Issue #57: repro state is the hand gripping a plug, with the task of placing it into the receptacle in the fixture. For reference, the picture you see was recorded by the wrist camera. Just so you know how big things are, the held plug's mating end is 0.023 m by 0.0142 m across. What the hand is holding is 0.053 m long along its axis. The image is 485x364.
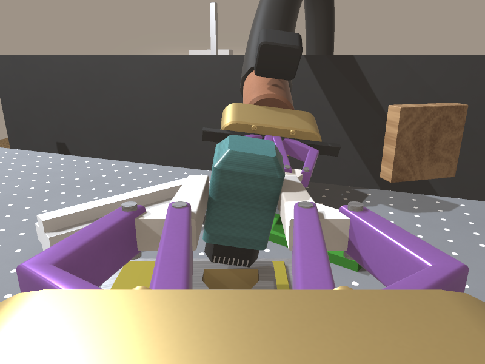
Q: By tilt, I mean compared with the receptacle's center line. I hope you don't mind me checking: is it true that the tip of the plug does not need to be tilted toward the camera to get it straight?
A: No
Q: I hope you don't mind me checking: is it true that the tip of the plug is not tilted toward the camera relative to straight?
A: Yes
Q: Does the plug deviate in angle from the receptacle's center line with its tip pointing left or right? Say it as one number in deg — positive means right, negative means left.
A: -9
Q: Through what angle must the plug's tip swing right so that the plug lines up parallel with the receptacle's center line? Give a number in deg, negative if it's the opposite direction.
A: 9
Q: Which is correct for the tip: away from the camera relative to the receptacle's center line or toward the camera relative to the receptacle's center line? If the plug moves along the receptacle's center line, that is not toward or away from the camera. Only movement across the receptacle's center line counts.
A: Away
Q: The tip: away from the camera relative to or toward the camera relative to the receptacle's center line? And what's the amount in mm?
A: Away, 8 mm
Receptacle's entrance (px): x=230, y=278
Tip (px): x=231, y=253
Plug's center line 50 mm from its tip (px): x=250, y=151
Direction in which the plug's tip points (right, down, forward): [-0.16, 0.84, 0.52]
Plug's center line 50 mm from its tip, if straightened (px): x=229, y=139
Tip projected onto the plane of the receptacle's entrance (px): x=231, y=267
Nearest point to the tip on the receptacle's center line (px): x=230, y=263
